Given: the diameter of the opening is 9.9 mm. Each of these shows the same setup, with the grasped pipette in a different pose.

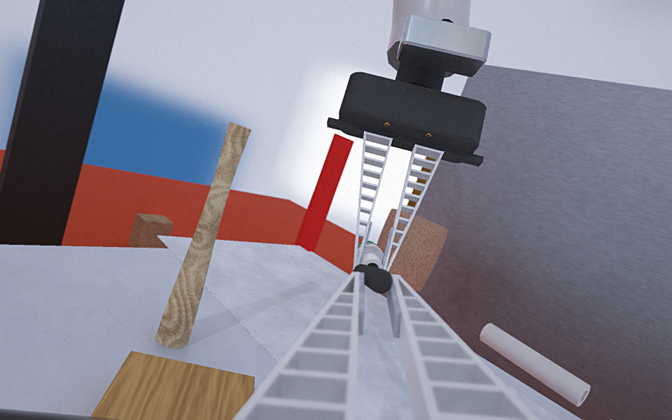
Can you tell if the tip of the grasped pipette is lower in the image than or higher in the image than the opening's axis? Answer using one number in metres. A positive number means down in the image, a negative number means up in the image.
-0.001
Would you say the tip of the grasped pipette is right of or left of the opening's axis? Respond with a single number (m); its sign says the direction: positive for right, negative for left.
-0.013
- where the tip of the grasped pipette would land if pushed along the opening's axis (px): x=353, y=268
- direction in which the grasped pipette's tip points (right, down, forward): [-0.03, 0.12, 0.99]

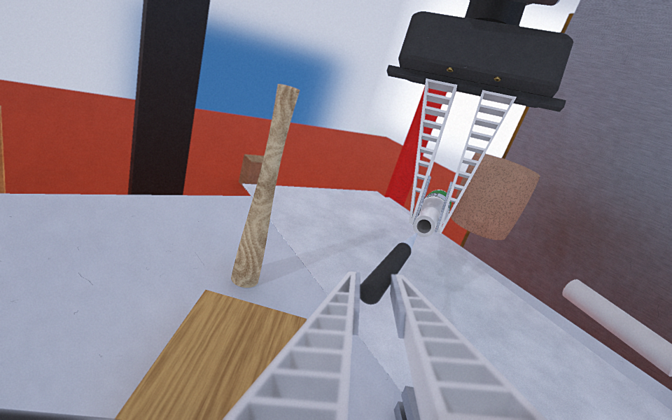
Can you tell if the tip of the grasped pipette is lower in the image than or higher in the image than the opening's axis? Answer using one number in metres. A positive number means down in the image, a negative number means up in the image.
0.004
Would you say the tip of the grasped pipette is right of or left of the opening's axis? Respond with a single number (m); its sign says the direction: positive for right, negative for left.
-0.004
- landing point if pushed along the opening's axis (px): x=417, y=231
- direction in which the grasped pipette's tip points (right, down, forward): [0.34, -0.12, 0.94]

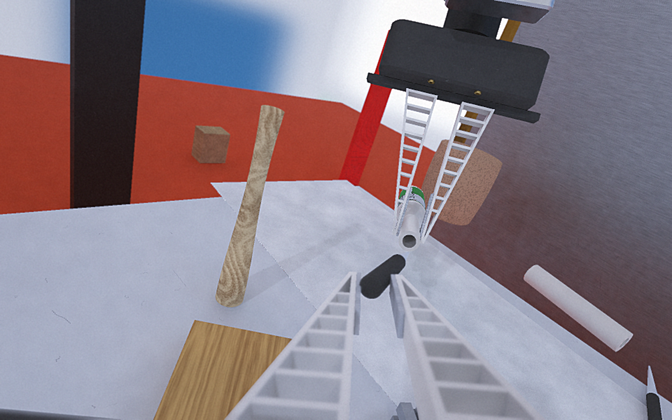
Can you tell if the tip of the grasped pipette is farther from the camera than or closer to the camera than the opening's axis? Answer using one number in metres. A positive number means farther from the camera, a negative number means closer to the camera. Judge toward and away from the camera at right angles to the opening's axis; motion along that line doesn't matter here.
0.005
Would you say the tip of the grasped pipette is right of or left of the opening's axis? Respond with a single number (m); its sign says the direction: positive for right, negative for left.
0.000
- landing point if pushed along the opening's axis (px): x=408, y=247
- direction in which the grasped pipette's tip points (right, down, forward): [0.29, 0.01, 0.96]

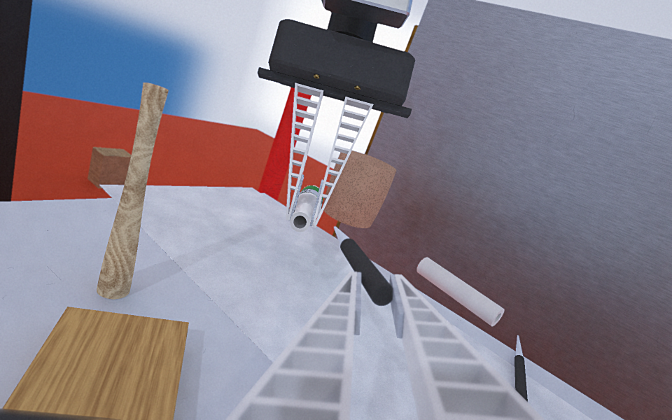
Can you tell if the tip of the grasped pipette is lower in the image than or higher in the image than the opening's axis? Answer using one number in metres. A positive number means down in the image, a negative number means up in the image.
0.000
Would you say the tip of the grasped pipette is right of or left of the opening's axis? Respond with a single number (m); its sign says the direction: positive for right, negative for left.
0.026
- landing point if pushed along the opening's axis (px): x=334, y=221
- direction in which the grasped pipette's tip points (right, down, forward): [-0.14, -0.15, 0.98]

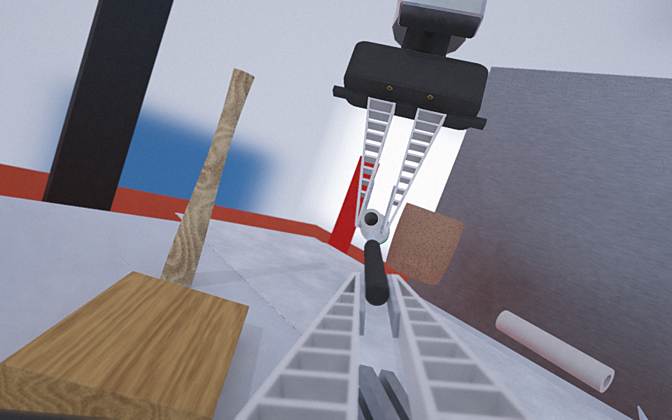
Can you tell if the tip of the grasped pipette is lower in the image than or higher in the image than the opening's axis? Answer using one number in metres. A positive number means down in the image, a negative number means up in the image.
0.008
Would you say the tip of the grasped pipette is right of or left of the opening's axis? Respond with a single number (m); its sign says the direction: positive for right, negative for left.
-0.001
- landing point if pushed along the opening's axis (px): x=370, y=229
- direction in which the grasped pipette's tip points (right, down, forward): [0.07, -0.14, 0.99]

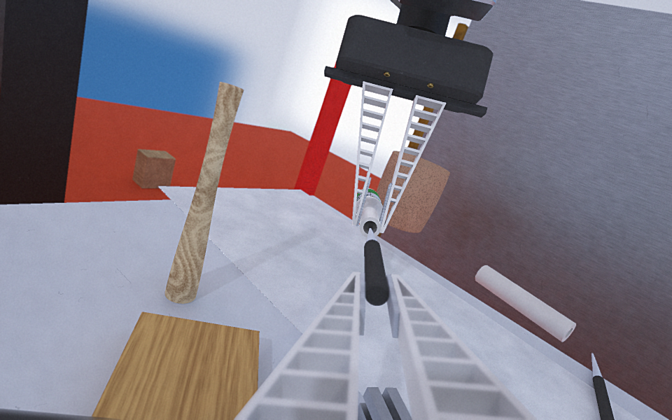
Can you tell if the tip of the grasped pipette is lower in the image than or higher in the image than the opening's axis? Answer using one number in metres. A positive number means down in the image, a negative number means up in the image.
0.000
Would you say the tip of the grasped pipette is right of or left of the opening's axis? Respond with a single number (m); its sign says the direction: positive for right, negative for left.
0.000
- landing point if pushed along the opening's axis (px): x=370, y=227
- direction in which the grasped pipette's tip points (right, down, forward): [0.07, -0.14, 0.99]

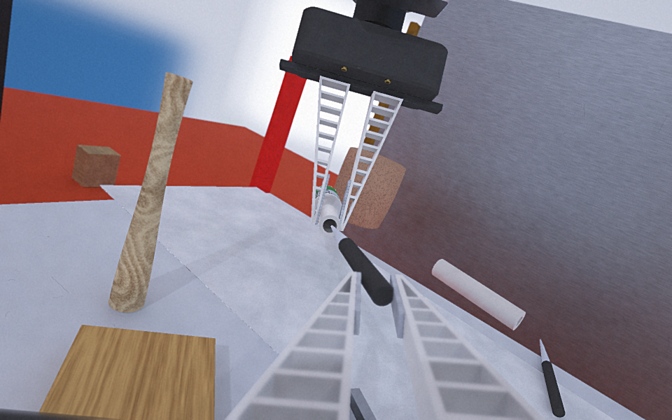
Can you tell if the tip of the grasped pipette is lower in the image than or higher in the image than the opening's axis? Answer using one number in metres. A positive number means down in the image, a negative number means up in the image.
0.000
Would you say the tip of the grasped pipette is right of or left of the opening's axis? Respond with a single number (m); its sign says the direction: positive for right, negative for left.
0.001
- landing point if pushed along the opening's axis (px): x=331, y=226
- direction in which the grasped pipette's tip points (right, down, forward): [-0.16, -0.16, 0.97]

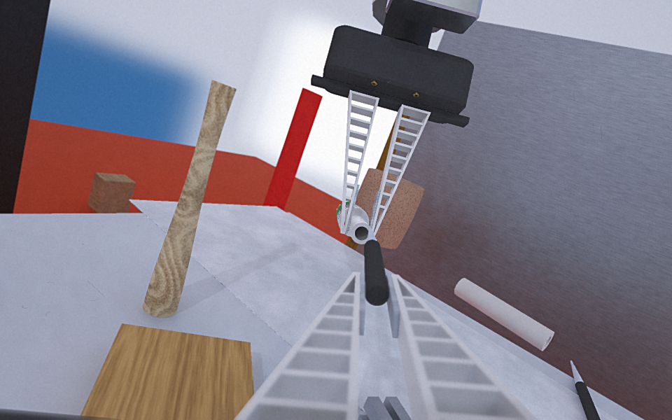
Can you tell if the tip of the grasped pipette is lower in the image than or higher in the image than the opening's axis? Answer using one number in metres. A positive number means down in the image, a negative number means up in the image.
-0.003
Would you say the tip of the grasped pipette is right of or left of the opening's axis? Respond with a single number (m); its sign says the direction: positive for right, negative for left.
0.006
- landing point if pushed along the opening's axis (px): x=370, y=229
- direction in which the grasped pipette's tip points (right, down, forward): [0.07, -0.14, 0.99]
